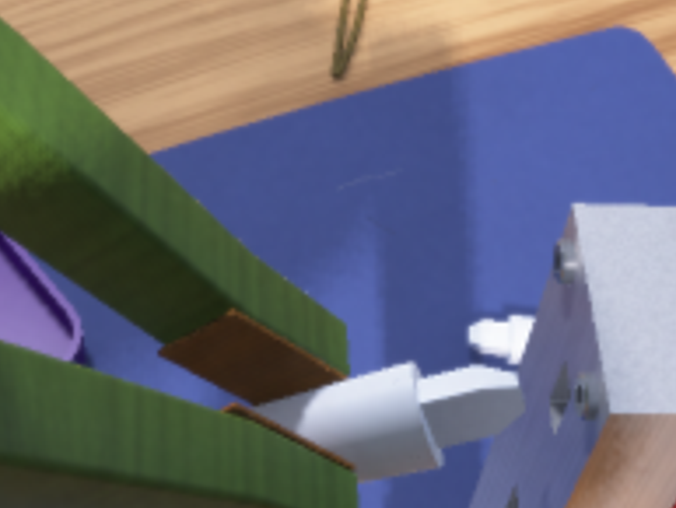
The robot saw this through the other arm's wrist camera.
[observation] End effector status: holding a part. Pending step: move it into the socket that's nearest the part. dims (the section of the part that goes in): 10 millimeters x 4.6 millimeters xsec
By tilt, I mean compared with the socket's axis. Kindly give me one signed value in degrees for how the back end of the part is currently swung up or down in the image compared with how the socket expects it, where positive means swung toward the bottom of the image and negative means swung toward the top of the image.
+13°
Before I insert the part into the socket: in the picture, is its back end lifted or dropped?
Dropped
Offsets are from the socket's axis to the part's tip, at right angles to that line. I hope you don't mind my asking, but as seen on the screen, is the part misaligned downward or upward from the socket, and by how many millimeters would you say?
Upward, 1 mm
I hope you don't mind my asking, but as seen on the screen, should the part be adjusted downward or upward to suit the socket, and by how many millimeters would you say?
Downward, 1 mm
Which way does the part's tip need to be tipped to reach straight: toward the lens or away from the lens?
Away from the lens, by 16°.
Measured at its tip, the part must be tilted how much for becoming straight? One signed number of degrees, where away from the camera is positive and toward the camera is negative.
+16°
